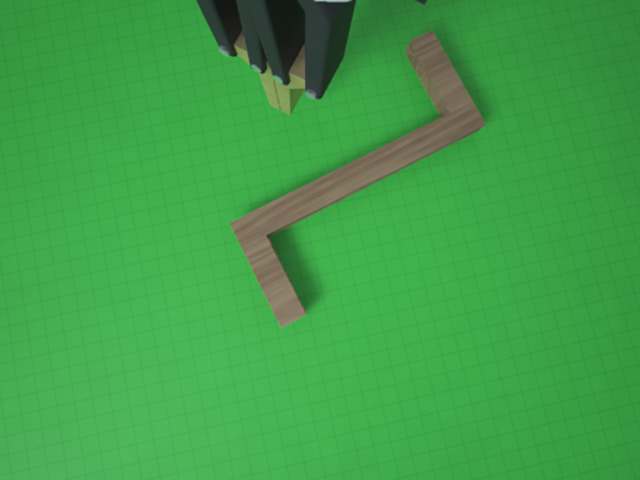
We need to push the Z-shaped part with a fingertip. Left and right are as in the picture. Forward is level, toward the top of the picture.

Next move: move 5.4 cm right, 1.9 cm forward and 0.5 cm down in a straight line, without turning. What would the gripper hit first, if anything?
Nothing
